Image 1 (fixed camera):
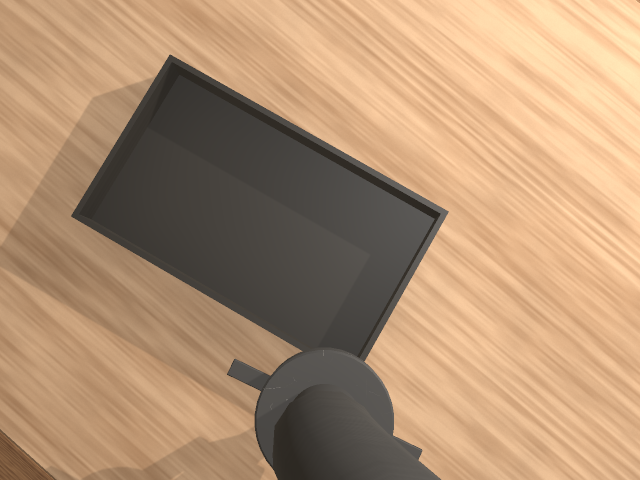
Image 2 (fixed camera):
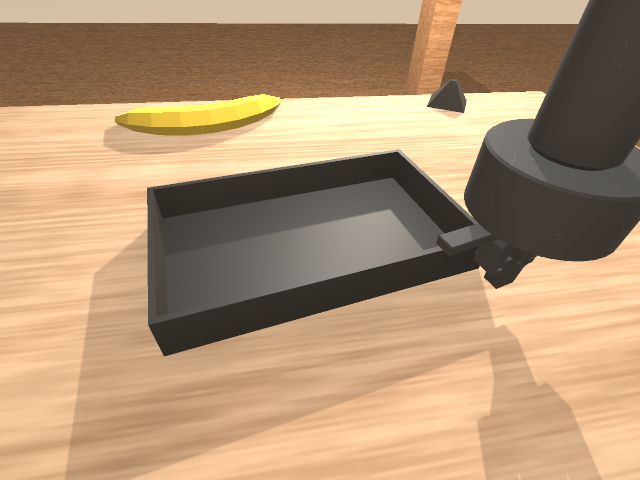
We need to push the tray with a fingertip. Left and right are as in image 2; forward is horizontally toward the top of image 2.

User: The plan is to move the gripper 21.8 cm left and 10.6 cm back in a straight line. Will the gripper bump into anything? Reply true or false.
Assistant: false
